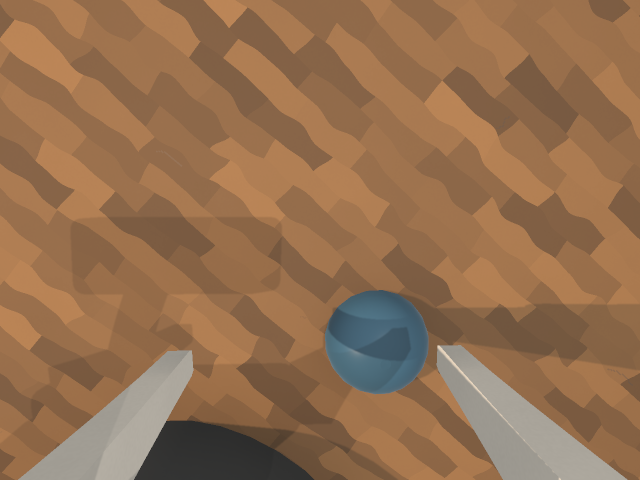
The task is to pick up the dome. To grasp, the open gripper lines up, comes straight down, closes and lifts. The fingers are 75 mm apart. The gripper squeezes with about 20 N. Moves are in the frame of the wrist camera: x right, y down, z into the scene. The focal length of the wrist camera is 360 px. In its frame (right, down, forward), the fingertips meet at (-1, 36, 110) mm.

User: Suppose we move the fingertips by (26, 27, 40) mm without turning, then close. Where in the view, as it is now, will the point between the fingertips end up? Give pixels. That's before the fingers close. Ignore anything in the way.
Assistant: (379, 391)

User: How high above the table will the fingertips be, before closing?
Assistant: 10 mm

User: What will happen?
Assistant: It slips out as the fingers close.

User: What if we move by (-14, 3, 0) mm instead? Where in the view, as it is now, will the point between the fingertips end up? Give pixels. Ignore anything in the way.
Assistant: (269, 368)

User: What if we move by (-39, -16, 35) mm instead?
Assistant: (220, 289)

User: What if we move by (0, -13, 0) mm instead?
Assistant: (315, 316)
